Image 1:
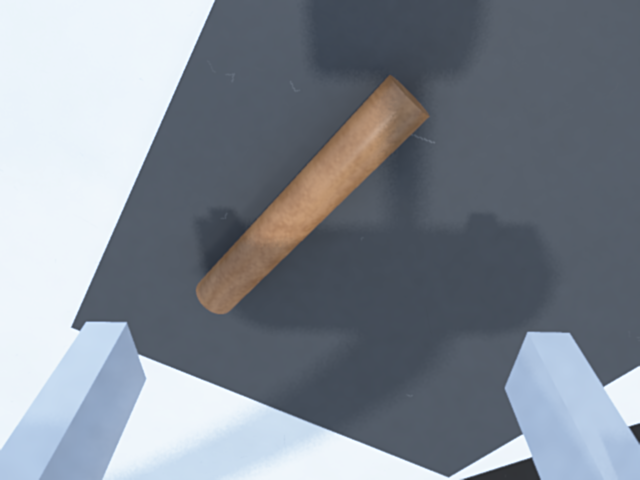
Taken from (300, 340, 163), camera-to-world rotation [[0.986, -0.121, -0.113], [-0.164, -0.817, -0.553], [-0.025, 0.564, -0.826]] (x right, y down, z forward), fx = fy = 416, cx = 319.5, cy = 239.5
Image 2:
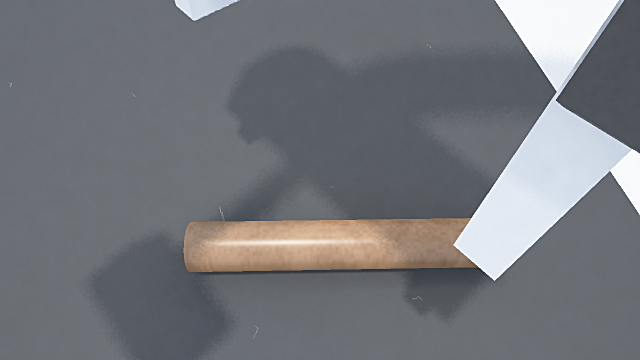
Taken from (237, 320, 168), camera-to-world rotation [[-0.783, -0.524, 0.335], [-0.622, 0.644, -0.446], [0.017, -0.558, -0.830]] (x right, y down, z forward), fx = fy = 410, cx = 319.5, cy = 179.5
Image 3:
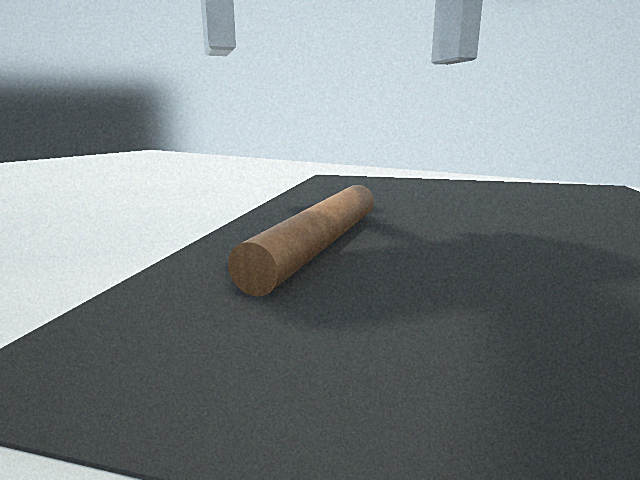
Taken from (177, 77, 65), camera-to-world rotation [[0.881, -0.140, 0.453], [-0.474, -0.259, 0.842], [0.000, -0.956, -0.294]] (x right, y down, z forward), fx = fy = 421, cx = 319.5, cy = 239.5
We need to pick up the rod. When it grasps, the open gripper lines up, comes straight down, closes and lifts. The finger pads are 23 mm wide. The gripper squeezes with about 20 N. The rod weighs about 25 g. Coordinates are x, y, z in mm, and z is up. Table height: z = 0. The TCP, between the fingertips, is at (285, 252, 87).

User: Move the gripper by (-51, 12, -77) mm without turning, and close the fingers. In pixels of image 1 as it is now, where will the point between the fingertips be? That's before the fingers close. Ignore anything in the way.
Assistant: (202, 201)

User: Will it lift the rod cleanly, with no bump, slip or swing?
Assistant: No.

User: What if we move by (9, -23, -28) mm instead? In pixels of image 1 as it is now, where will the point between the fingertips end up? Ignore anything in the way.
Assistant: (360, 332)

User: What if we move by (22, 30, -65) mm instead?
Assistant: (376, 147)

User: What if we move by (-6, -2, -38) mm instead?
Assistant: (310, 272)
